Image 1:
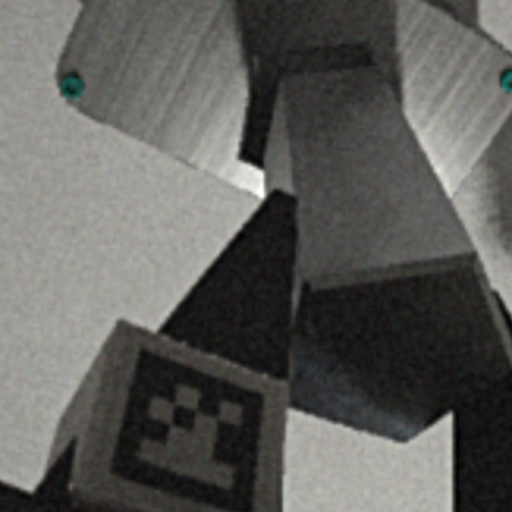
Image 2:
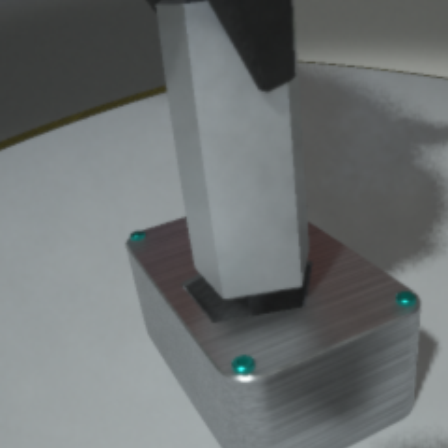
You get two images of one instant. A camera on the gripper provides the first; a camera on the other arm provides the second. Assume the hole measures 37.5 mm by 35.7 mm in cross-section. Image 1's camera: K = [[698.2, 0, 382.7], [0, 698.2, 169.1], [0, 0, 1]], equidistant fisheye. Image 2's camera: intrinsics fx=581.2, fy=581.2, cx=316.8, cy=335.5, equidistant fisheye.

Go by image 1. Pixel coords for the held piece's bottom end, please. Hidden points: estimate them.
(335, 130)

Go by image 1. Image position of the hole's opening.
(320, 120)

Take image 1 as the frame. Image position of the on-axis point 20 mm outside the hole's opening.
(329, 158)

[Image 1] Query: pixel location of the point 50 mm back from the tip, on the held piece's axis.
(369, 255)

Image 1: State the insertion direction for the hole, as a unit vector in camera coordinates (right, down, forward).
[-0.17, -0.43, 0.89]

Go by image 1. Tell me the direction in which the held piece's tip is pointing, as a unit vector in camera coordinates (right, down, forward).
[-0.17, -0.43, 0.89]

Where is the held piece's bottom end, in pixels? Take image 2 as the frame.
(255, 270)

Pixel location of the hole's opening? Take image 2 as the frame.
(250, 282)

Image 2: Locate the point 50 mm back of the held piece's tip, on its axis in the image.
(236, 91)

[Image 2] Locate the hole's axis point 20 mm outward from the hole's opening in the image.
(242, 218)

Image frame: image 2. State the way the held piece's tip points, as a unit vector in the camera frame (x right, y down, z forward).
[0.05, 0.81, 0.59]

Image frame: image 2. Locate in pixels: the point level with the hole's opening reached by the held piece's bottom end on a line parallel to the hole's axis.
(257, 285)

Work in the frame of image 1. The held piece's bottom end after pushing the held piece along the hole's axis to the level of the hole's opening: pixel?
(332, 122)

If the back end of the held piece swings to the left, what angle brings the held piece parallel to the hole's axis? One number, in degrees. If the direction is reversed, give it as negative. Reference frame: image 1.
0

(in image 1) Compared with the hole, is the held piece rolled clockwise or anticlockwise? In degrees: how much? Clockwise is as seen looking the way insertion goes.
0°

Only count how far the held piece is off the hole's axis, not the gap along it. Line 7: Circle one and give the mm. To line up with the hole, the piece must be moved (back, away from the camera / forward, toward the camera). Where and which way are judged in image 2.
Back, away from the camera, 2.0 mm

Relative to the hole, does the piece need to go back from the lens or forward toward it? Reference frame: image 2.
Back from the lens, 2.0 mm.
